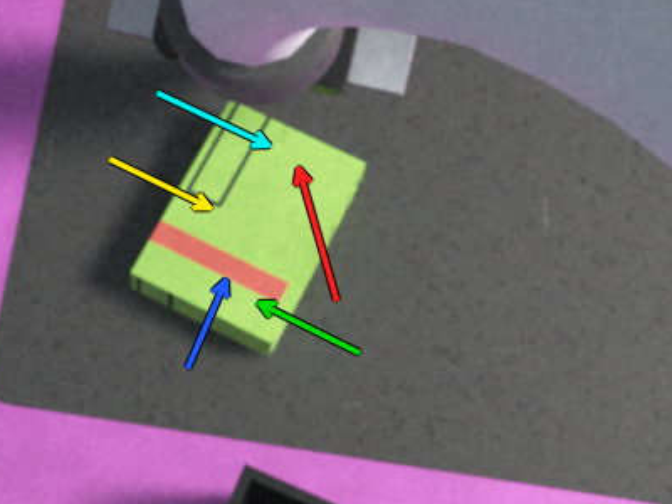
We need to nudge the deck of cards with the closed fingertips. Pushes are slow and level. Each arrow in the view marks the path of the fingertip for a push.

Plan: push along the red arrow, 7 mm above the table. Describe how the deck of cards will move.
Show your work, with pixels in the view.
The push goes from [336, 299] to [299, 169].
In the view, it goes mostly up.
The center of mass is at [249, 225].
The push's line passes right of the center of mass.
Pushing up, right of the center of mass, turns it counterclockwise.
Answer: It slides, and turns counterclockwise by about 25° (seen from above).
